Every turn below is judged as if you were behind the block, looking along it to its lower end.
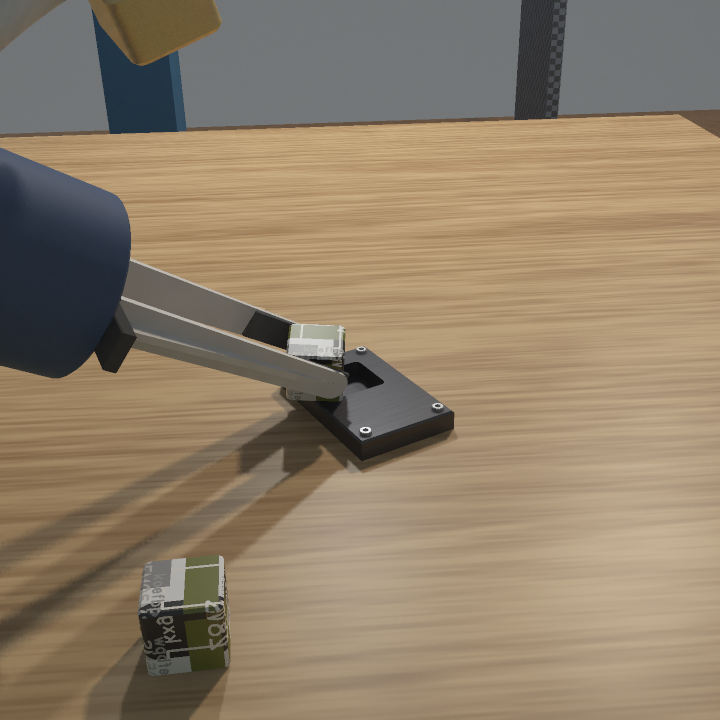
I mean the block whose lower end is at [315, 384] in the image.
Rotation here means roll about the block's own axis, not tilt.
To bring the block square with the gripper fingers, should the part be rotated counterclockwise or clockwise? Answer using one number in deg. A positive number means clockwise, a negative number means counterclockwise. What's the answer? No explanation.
-27

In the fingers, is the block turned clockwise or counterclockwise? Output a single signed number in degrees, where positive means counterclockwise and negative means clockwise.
-27
